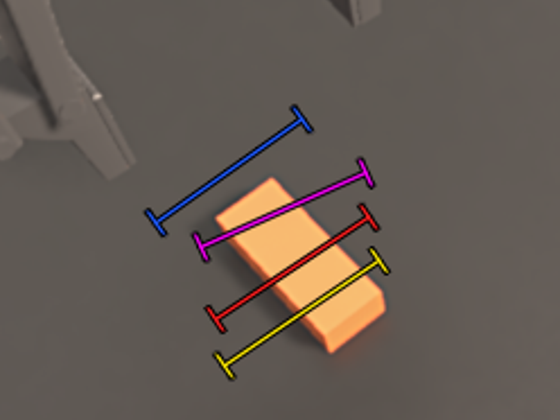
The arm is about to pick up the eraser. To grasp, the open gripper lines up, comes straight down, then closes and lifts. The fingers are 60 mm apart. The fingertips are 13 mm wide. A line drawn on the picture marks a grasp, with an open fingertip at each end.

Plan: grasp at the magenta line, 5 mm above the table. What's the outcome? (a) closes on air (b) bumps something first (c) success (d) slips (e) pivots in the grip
c
